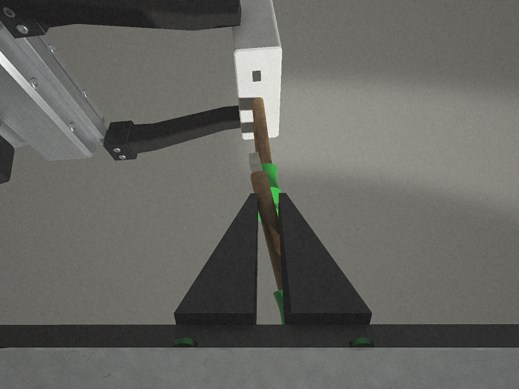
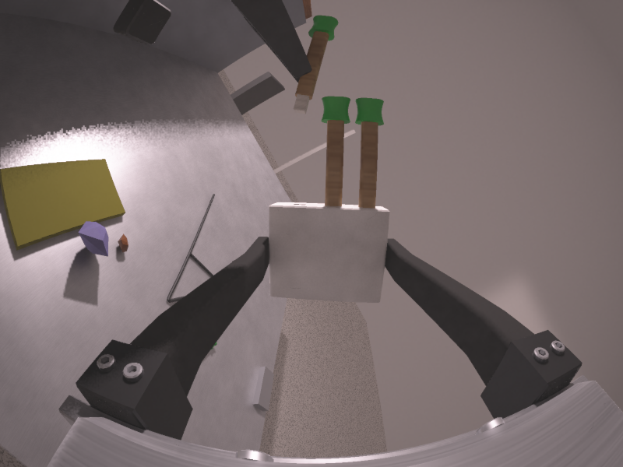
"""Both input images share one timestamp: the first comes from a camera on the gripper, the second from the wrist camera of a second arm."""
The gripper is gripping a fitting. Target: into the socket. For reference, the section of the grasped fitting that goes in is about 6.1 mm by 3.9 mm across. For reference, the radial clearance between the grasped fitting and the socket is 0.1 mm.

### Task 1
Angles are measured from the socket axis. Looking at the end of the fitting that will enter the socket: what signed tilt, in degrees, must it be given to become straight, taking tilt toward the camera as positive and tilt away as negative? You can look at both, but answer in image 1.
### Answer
-11°
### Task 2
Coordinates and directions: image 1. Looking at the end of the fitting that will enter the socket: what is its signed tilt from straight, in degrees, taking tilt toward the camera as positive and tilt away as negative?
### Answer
11°
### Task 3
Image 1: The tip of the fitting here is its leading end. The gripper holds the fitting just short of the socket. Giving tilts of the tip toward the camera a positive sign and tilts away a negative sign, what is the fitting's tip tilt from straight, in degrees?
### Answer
+11°
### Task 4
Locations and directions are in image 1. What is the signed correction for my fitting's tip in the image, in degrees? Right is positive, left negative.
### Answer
8°
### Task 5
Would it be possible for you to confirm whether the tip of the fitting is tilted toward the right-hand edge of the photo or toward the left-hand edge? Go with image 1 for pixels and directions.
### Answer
It is tilted toward the left-hand edge.
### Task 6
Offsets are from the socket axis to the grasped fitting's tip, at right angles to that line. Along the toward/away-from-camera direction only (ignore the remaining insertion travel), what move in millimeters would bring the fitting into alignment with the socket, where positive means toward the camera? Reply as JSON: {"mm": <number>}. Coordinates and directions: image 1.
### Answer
{"mm": -1}
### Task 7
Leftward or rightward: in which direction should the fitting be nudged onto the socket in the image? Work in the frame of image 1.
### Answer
Rightward
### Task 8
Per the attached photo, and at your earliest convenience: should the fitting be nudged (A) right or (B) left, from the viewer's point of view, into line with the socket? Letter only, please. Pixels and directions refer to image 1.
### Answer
A
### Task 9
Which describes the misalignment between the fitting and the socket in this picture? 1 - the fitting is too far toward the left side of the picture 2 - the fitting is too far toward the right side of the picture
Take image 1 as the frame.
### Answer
1
